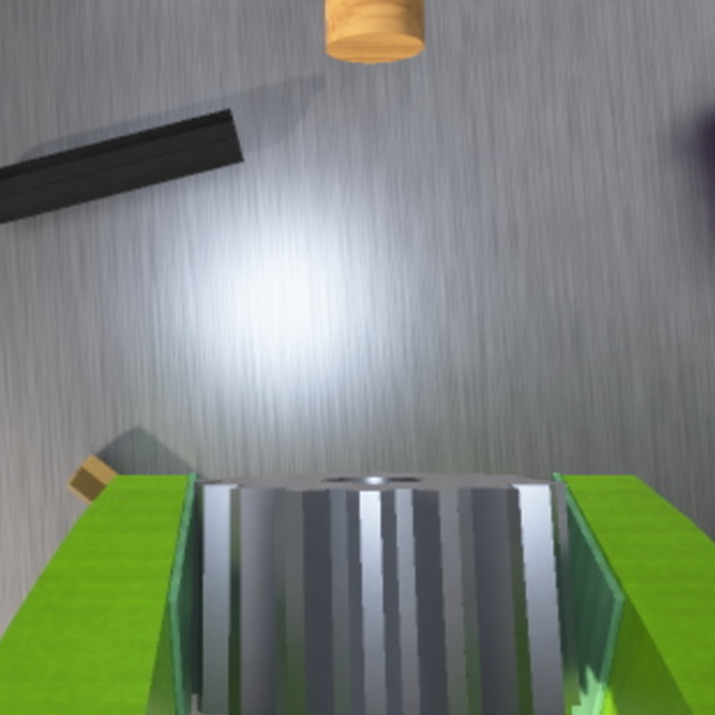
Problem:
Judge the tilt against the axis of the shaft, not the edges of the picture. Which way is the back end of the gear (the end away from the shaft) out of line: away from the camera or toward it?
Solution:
Toward it

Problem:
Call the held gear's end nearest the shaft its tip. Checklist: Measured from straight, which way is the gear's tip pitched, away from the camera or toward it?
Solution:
The tip is pitched 8.9° away from the camera.

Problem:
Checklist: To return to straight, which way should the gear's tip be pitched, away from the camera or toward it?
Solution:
The tip should be pitched 8.9° toward the camera.

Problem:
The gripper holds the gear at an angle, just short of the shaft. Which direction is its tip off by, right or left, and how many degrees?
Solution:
Left, 1.5 degrees

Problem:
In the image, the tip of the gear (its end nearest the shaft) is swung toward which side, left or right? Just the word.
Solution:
left
